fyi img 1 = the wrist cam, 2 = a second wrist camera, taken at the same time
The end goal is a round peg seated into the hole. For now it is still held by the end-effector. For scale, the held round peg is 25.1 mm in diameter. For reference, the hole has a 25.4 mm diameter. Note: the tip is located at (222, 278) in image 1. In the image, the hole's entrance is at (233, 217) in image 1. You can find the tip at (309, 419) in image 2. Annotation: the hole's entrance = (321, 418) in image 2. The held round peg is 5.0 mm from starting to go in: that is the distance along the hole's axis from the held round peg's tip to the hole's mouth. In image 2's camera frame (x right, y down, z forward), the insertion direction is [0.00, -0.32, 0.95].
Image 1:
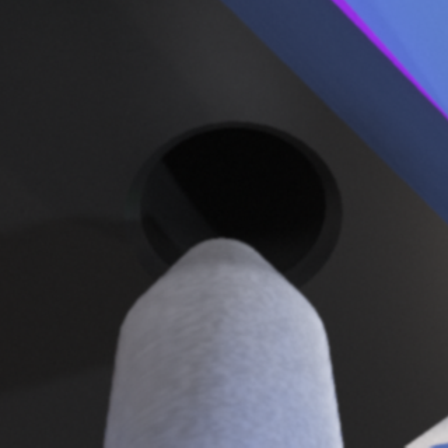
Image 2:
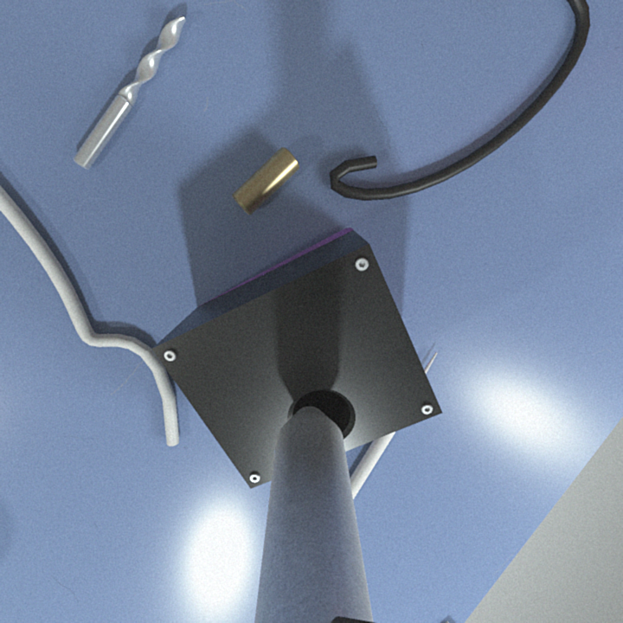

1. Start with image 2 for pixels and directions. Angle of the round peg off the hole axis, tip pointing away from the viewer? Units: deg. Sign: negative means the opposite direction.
1

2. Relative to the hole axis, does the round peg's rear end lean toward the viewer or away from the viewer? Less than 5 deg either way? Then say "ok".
ok

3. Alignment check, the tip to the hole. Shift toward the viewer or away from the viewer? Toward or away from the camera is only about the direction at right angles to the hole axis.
Away

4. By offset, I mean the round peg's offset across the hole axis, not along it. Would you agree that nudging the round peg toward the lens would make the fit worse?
Yes
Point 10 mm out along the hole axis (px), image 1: (236, 263)
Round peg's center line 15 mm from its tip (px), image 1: (222, 355)
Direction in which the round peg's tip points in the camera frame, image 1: [0.01, -0.31, 0.95]
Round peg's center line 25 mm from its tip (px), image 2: (310, 463)
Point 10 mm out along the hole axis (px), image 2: (321, 433)
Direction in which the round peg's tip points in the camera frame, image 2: [-0.03, -0.31, 0.95]
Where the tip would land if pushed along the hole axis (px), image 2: (309, 411)
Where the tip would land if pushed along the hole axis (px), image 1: (221, 255)
